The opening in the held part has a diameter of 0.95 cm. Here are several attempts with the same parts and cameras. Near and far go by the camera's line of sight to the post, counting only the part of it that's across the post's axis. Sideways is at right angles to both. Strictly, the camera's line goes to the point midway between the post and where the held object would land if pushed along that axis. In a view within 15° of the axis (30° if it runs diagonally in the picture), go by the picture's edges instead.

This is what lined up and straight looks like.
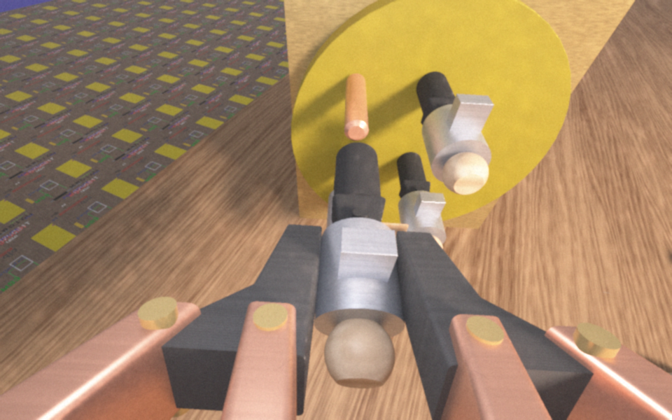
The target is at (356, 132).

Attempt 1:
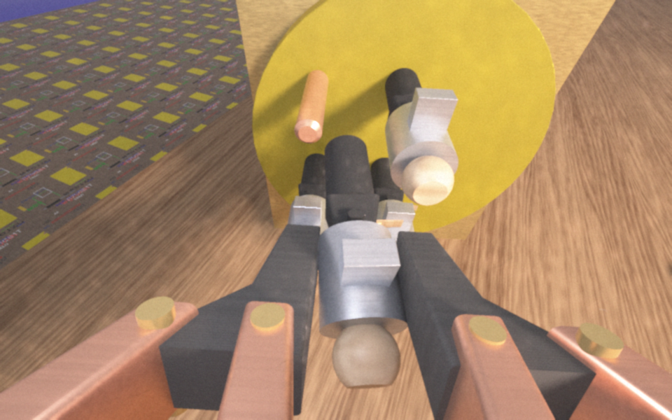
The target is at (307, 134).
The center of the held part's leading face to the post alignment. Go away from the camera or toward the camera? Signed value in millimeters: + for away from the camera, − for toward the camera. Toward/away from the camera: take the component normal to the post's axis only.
-2.9

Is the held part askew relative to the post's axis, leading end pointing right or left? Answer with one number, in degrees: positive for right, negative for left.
-6

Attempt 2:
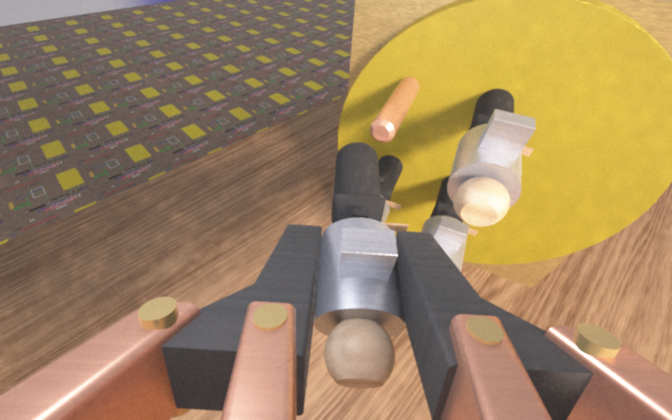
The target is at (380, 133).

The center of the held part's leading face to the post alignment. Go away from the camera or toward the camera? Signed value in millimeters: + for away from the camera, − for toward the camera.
-5.1

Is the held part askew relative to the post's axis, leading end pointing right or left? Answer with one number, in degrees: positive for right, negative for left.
-21

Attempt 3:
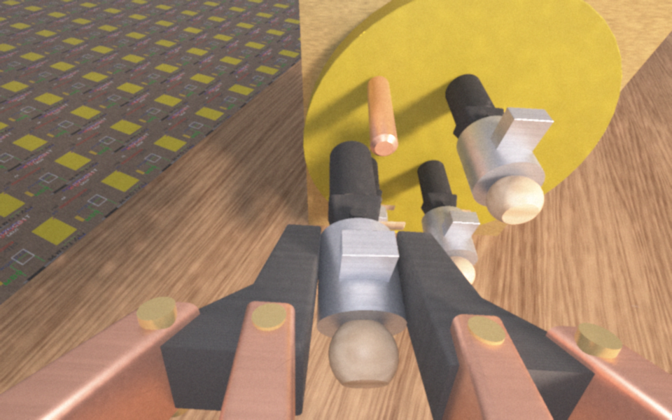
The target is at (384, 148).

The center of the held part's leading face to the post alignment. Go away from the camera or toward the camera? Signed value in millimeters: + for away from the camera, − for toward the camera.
-2.3

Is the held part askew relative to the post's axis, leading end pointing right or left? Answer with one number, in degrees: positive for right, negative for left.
-3

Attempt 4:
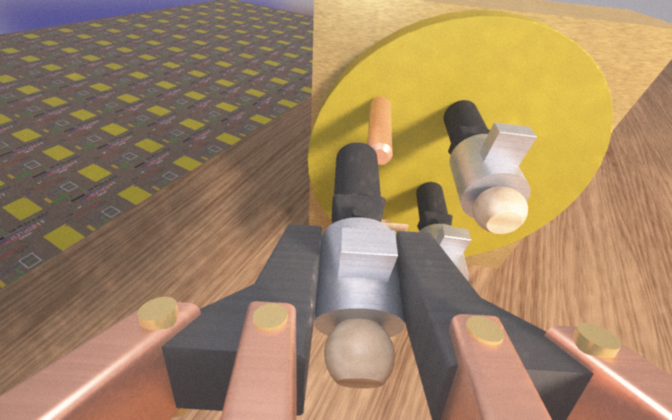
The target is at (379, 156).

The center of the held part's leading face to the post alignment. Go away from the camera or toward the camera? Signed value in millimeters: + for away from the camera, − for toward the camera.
0.8

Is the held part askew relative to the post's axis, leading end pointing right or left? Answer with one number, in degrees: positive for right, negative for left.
-5

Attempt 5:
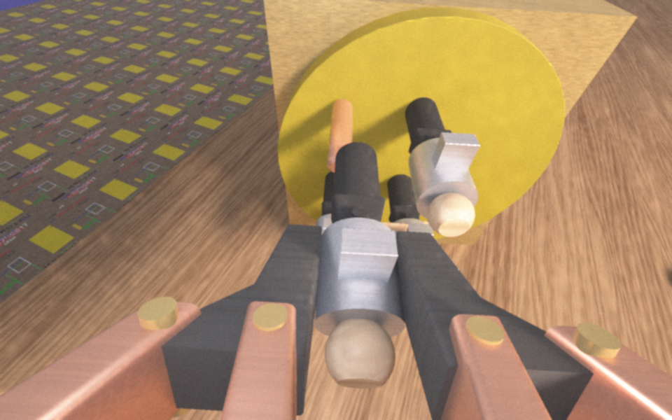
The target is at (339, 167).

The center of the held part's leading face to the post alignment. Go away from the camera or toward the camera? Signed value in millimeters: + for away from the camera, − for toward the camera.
5.6

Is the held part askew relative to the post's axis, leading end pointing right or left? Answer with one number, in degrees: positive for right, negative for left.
0

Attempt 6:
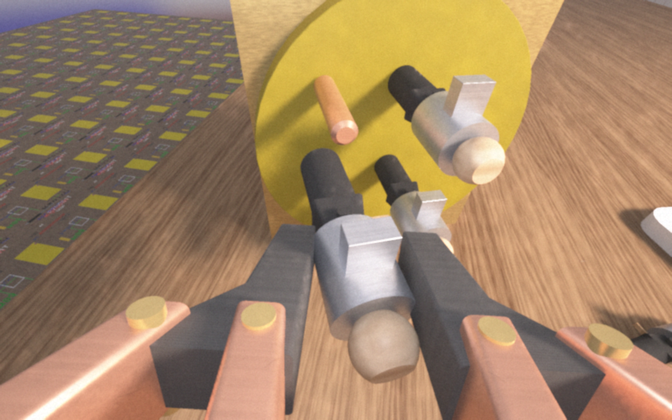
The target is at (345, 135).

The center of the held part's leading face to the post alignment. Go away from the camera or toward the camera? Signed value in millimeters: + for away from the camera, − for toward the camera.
-7.2

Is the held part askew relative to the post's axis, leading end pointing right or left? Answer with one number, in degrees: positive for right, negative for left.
-2

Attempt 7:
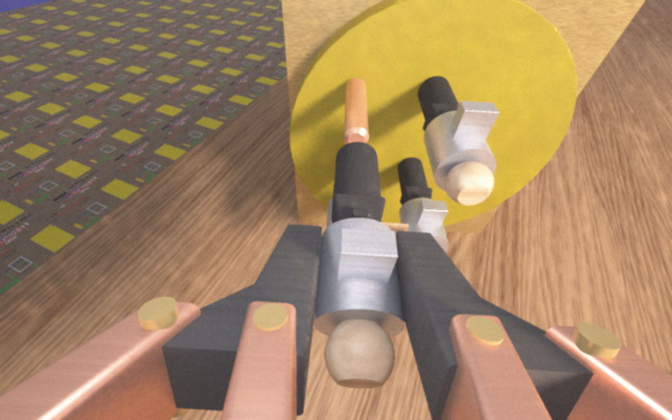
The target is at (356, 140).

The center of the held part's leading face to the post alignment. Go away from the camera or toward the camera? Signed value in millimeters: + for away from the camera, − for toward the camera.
0.0

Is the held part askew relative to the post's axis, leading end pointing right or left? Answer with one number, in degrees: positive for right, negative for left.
0
